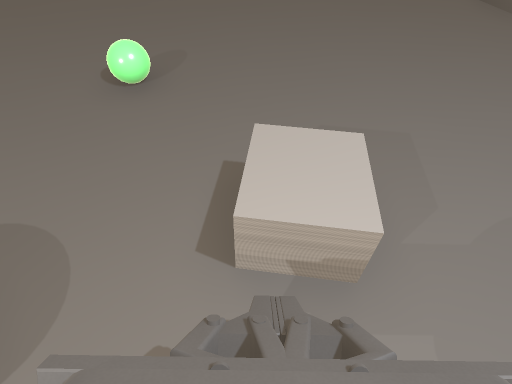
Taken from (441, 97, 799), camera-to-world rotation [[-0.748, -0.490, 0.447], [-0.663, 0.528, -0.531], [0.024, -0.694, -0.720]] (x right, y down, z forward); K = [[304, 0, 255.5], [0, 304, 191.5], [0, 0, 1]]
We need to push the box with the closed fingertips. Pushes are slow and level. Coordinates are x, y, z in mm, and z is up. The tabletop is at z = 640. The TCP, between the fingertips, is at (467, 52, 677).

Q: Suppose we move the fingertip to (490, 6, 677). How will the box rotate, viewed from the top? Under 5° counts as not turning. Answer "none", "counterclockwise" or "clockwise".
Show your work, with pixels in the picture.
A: The push goes from (274, 310) to (295, 216).
In the picture, it goes mostly up.
The center of mass is at (302, 197). Projected to the push's height, it's at (305, 182).
The push's line passes through the center of mass.
Pushing up, through the center of mass, slides it with almost no turn.
Answer: none

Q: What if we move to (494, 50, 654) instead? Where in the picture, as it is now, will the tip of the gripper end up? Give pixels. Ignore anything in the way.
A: (232, 292)
